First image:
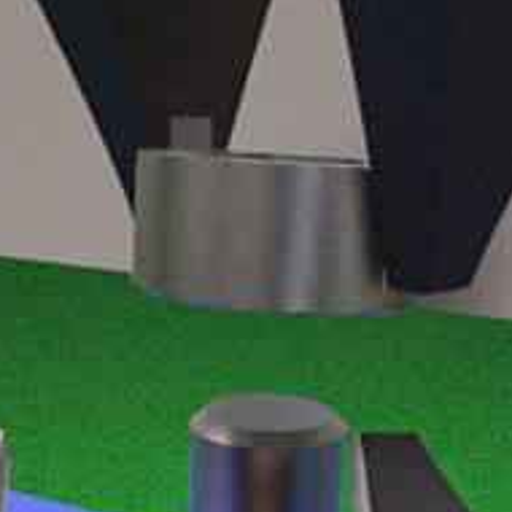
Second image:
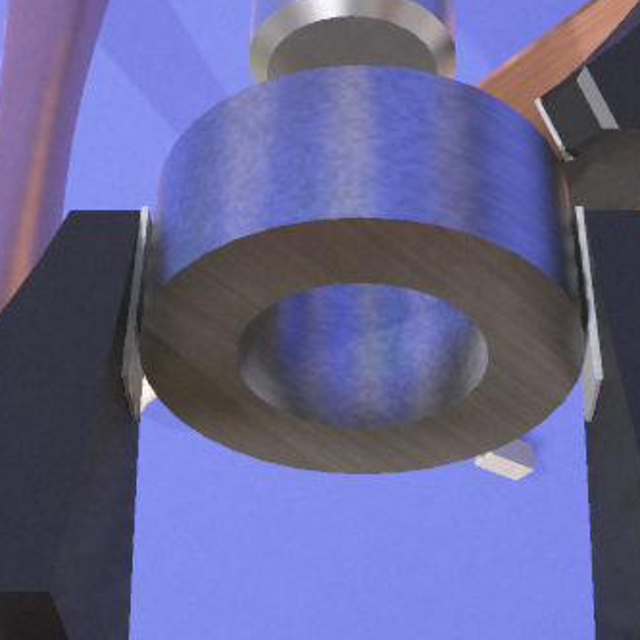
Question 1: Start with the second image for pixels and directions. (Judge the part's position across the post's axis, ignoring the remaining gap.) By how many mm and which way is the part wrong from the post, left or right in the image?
1.1 mm right
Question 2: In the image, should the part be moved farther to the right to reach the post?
No
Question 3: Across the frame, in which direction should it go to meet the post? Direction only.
left
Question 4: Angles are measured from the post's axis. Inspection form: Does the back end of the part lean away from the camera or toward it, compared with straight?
The back end leans 3° toward the camera.
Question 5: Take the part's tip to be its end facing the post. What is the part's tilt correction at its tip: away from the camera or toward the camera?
The tip needs 3° toward the camera.
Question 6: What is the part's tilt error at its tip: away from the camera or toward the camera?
The tip is off by 3° away from the camera.
